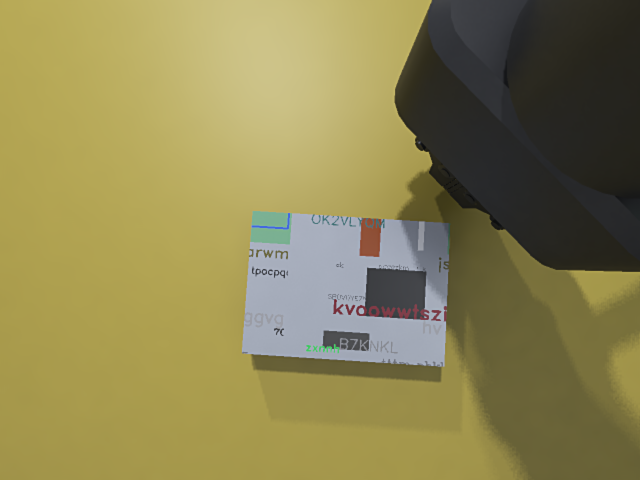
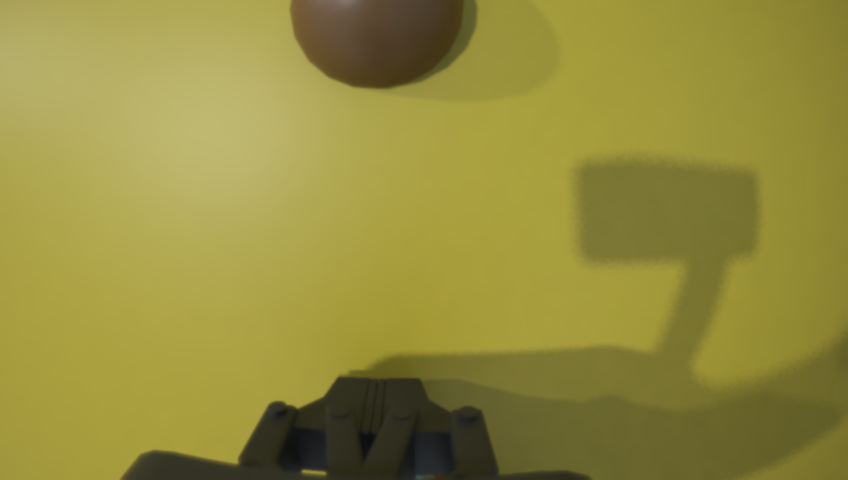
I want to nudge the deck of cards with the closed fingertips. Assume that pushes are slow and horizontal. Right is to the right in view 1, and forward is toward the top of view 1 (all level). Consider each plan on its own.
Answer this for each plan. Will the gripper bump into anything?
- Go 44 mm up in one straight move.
No.
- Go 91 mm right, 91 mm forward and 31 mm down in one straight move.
Yes.
